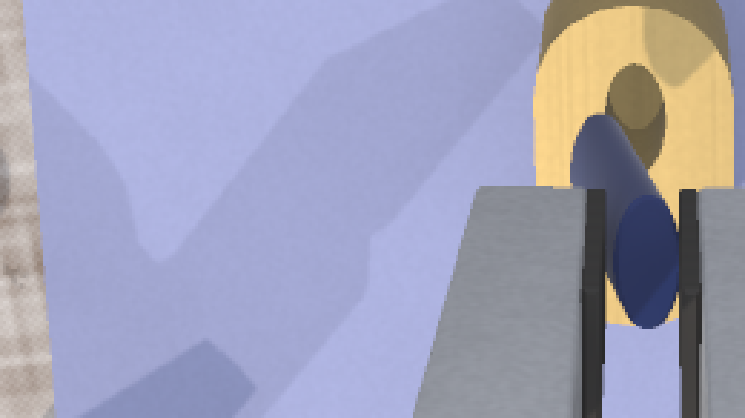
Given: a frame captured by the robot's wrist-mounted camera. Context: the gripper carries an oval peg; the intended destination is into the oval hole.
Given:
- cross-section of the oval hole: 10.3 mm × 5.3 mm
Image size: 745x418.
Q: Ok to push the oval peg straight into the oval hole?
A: Not yet. Swing the oval peg's tail end 8° to the left and 8° away from the viewer, pivoting on its tip. Move the oval peg 2.8 mm to the right. Then guide it straight in.
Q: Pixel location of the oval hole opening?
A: (635, 119)
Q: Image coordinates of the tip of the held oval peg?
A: (600, 171)
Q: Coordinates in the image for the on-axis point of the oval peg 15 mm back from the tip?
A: (626, 221)
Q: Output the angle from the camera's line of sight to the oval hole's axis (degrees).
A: 21
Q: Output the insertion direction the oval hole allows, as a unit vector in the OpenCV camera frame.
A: [0.04, -0.24, 0.97]
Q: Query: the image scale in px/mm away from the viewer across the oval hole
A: 10.9
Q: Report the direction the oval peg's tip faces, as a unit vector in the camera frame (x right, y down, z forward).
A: [-0.11, -0.11, 0.99]
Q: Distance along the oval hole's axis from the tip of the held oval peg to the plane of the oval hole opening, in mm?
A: 13.4 mm
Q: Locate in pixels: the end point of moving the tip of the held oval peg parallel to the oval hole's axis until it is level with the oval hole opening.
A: (603, 113)
